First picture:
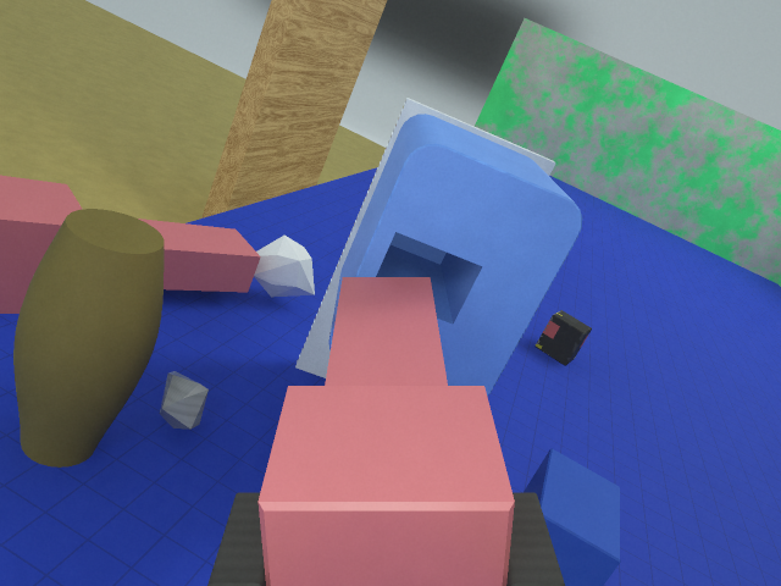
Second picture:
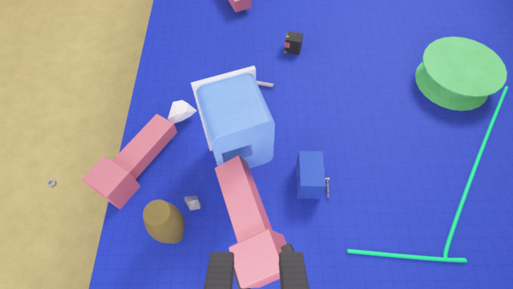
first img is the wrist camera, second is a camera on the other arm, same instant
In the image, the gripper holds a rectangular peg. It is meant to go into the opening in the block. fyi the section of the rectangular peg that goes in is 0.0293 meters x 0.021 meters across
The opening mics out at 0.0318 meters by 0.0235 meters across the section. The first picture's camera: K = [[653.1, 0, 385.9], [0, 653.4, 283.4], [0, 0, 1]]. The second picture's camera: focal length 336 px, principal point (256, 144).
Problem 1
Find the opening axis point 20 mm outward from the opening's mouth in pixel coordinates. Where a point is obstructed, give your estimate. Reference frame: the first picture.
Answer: (428, 304)

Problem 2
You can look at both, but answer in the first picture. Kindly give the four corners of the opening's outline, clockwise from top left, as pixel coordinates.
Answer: (395, 231), (482, 266), (453, 324), (368, 292)

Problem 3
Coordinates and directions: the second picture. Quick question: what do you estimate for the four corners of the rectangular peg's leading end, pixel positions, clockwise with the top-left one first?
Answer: (214, 168), (238, 155), (246, 161), (223, 173)

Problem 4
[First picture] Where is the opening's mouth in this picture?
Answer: (425, 279)

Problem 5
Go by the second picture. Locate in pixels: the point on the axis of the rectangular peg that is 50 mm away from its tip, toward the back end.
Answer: (245, 207)

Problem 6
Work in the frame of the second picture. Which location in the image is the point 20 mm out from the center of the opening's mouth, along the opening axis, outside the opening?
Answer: (243, 170)

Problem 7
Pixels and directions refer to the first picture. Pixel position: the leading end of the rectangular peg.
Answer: (386, 305)

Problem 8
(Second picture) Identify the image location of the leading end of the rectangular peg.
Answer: (231, 164)

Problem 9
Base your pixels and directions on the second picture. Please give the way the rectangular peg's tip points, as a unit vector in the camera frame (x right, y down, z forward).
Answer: [-0.33, -0.82, 0.48]

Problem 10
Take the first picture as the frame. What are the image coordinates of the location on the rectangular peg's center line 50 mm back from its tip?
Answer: (386, 382)

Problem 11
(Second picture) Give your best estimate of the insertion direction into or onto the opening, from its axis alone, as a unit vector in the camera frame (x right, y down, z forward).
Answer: [-0.33, -0.82, 0.48]

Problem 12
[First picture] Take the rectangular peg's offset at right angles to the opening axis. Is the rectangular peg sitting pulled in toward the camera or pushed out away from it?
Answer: Pushed out away from the camera, 7.4 mm.

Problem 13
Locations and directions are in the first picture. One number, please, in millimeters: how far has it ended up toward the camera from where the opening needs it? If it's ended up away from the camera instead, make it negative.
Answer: -7.4 mm

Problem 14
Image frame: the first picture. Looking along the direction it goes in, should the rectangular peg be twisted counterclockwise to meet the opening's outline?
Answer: No.

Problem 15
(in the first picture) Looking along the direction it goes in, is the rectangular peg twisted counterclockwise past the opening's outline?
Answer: Yes.

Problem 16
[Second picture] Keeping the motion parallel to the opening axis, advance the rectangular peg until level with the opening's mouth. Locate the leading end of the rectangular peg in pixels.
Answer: (230, 162)

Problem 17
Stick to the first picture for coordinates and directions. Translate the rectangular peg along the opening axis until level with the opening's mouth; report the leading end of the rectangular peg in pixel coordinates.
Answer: (386, 302)

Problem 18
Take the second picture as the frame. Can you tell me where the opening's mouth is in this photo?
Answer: (237, 154)

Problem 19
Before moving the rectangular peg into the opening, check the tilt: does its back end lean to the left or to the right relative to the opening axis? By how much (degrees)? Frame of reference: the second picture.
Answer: 0°
